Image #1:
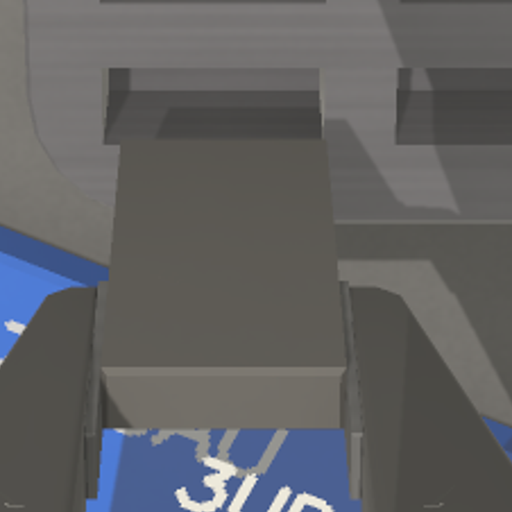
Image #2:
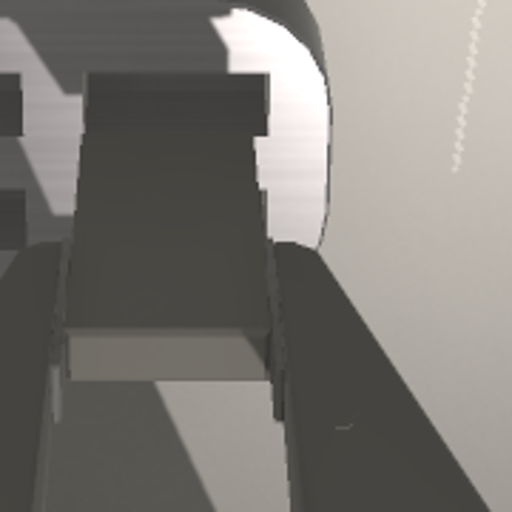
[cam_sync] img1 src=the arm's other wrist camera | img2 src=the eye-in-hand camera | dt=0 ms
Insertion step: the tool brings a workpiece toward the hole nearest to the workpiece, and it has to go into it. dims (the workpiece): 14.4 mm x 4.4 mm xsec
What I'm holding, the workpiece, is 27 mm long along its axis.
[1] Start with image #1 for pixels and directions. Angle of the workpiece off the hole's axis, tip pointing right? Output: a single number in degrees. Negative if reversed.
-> 0
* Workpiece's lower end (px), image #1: (223, 163)
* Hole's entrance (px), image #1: (213, 107)
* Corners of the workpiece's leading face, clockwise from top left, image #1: (121, 136), (326, 136), (325, 190), (122, 190)
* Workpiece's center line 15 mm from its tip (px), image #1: (223, 283)
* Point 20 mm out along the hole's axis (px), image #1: (212, 256)
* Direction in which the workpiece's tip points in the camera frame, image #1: [0.00, -0.35, 0.94]
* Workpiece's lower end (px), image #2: (167, 154)
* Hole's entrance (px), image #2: (176, 105)
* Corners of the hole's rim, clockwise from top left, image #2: (82, 72), (270, 72), (269, 137), (83, 137)
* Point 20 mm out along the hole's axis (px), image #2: (177, 231)
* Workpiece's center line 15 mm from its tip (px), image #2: (167, 257)
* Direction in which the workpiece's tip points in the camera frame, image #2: [0.00, -0.35, 0.94]
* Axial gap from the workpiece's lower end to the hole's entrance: 8.3 mm
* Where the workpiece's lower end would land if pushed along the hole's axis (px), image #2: (167, 105)
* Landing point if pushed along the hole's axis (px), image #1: (223, 106)
